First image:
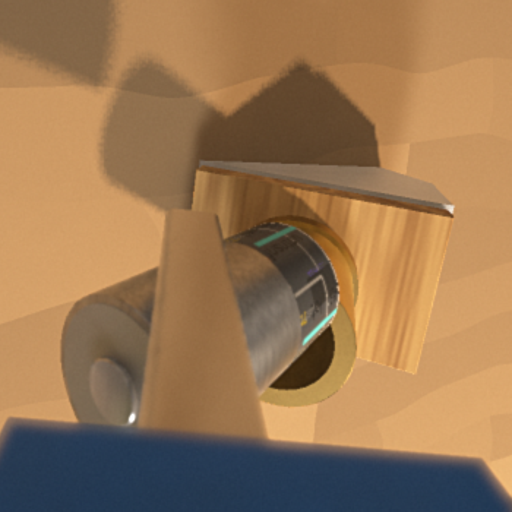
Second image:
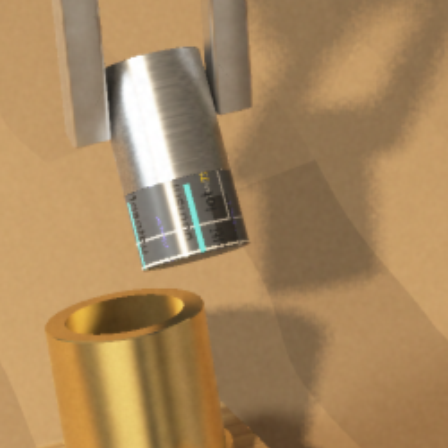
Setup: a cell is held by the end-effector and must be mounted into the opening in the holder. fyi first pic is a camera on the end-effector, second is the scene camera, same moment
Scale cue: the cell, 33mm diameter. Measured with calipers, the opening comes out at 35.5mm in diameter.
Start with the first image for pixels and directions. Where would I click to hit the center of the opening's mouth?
(275, 337)
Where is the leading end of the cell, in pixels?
(281, 280)
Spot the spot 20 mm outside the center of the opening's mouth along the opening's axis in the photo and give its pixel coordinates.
(265, 376)
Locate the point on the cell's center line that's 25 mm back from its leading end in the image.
(231, 312)
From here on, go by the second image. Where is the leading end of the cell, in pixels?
(196, 258)
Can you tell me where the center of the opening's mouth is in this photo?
(124, 314)
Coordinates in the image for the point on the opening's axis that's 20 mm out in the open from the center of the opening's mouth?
(113, 249)
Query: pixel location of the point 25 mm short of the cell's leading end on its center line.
(175, 176)
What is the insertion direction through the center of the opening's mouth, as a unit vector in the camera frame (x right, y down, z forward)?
[0.16, 0.98, 0.14]
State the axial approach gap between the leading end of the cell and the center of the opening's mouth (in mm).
11.4
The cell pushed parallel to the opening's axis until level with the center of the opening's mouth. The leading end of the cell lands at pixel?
(202, 294)
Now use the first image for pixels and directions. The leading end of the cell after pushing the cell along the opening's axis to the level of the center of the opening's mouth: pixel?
(286, 265)
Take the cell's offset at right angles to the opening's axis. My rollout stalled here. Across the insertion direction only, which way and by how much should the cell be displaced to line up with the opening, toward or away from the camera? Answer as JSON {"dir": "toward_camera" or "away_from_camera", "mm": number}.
{"dir": "away_from_camera", "mm": 24.5}
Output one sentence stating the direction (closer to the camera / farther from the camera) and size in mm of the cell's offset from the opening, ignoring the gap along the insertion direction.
The cell is 24.5 mm closer to the camera.
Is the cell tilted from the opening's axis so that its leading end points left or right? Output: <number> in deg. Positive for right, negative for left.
20
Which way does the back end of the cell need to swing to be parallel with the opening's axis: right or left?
right
